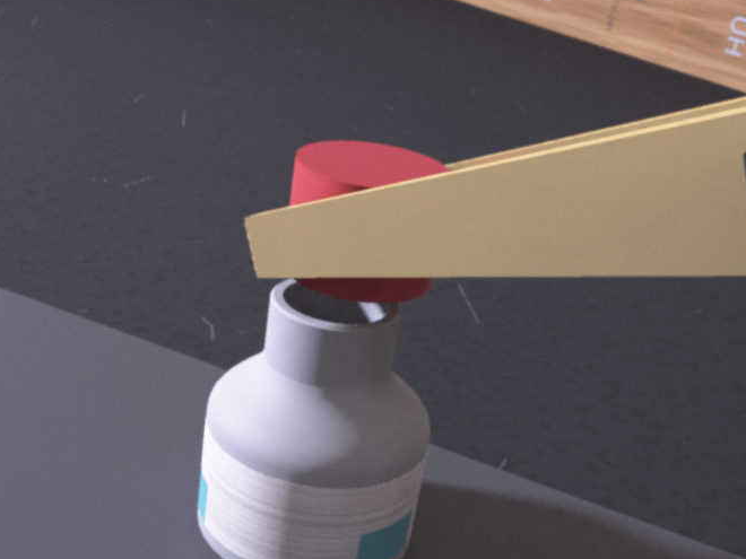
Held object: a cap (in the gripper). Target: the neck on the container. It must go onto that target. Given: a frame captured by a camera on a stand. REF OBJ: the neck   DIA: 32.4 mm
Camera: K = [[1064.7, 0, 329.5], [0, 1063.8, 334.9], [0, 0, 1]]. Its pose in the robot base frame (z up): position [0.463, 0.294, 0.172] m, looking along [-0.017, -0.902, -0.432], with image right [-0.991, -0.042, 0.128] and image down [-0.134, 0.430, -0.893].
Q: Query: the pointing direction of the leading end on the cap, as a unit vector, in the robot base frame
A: [0.00, 0.00, -1.00]
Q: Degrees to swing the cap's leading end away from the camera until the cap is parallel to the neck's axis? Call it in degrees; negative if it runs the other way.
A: 0
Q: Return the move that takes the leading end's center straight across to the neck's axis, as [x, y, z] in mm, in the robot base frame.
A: [4.2, 2.4, 0.0]
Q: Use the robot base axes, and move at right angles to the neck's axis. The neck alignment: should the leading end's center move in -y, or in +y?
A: +y
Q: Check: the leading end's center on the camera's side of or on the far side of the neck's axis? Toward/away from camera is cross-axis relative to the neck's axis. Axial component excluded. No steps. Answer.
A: Far side
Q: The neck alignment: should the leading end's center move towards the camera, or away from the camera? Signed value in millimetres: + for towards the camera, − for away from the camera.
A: 2.5
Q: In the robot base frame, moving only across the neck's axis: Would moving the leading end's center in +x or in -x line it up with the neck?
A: +x
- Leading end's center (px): [357, 272]
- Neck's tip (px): [336, 300]
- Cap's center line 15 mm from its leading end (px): [366, 214]
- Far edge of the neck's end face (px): [340, 276]
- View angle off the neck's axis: 66°
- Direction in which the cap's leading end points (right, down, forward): [-0.13, 0.89, 0.43]
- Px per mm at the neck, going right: 4.1
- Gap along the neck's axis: 7.2 mm
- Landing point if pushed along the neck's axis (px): [353, 298]
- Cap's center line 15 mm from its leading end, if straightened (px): [366, 214]
